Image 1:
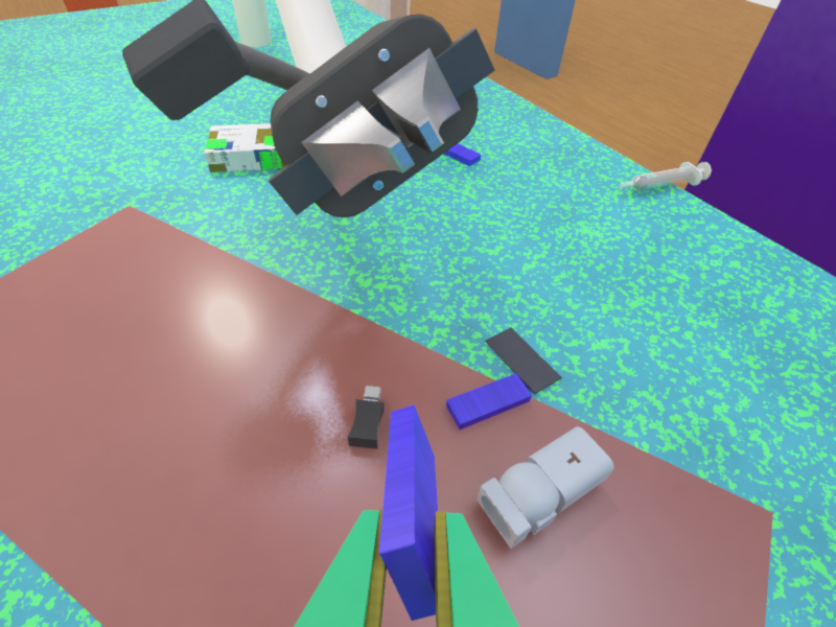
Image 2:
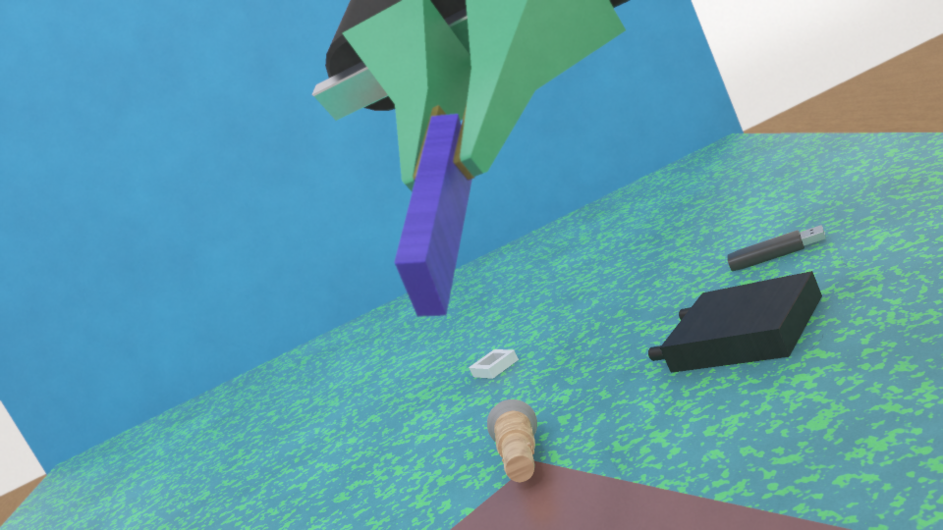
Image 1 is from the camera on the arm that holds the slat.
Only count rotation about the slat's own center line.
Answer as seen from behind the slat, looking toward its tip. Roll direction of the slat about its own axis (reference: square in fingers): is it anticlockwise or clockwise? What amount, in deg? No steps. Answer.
Anticlockwise, 21°
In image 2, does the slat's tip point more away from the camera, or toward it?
Toward
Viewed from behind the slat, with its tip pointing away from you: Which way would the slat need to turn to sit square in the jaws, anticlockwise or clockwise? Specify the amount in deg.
Clockwise, 21°
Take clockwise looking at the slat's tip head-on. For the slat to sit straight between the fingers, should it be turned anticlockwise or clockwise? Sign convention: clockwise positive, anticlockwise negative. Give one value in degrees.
-21
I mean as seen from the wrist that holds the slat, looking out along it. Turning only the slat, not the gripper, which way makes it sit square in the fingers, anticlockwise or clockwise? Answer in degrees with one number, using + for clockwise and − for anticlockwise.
21
